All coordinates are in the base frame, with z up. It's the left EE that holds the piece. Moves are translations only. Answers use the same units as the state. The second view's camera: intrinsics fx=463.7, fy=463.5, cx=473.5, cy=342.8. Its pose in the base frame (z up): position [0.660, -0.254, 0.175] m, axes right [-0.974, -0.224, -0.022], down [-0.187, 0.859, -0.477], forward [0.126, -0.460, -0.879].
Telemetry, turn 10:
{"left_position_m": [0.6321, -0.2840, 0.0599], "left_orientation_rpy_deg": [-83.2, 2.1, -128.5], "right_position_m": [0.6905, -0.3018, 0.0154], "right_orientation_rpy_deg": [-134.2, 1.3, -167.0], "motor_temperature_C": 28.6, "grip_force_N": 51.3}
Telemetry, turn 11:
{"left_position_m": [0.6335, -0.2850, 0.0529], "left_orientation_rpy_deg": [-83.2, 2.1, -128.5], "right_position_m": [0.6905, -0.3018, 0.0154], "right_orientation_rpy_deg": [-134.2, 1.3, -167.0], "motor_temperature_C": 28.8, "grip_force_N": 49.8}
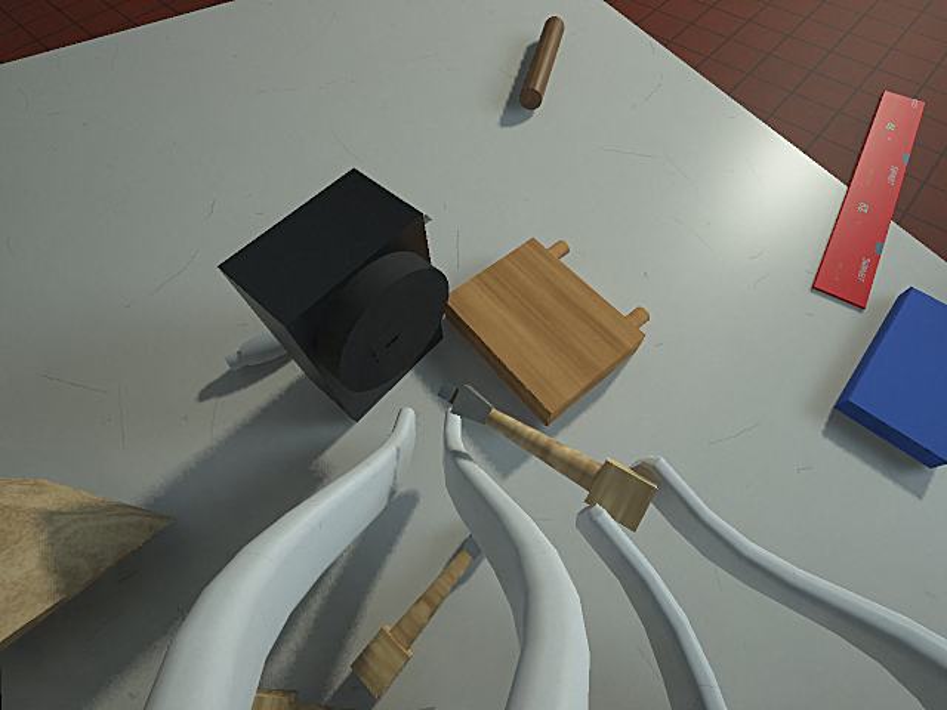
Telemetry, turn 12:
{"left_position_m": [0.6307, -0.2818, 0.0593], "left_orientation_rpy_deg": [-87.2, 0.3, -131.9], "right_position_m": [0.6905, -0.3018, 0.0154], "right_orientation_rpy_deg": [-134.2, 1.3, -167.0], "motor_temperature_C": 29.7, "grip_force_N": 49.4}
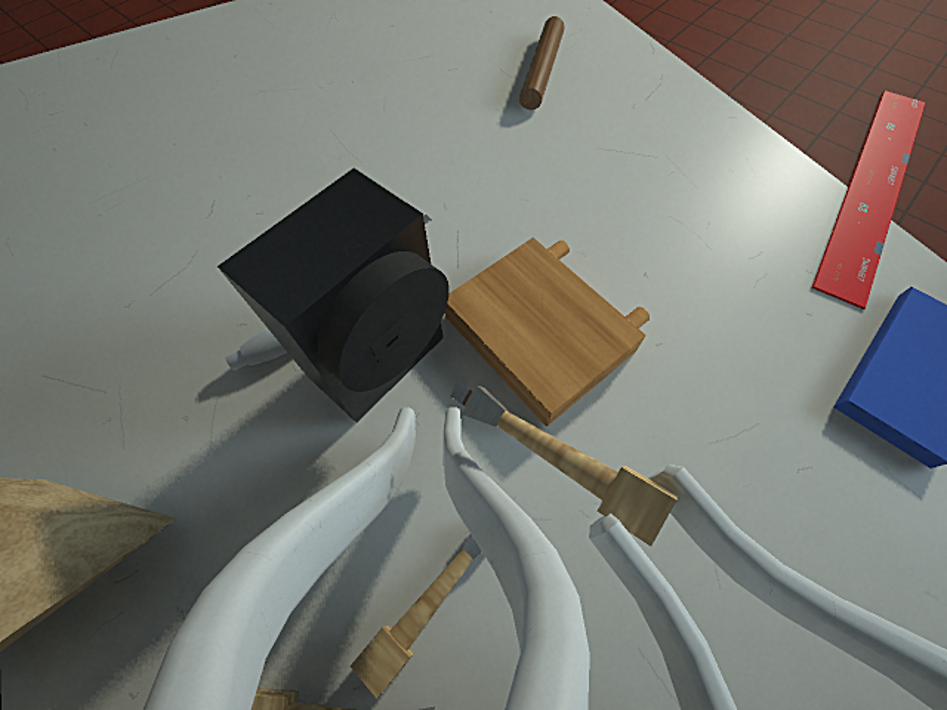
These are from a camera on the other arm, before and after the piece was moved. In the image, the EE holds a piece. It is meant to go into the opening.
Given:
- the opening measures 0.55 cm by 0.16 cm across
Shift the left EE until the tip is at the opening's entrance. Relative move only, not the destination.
[0.0230, -0.0120, -0.0018]
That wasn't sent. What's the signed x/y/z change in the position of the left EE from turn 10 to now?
[-0.0014, 0.0022, -0.0006]
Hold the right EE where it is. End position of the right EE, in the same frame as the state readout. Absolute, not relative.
[0.6905, -0.3018, 0.0154]
